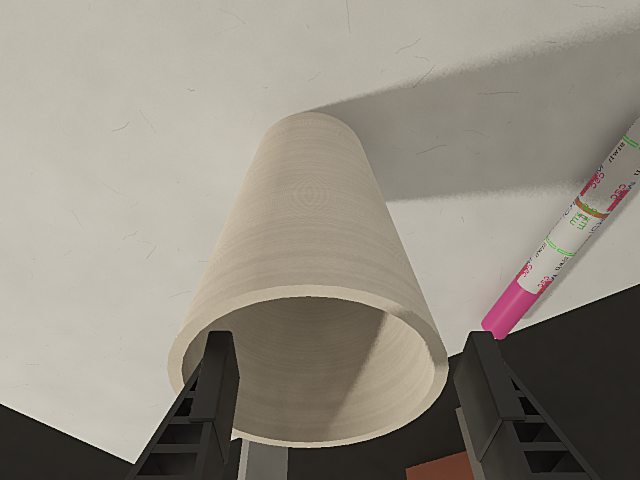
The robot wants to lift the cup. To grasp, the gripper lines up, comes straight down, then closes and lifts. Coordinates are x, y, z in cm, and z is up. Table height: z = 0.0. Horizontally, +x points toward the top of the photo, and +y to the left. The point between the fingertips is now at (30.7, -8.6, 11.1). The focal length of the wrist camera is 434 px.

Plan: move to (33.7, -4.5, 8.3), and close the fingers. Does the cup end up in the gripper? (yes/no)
no
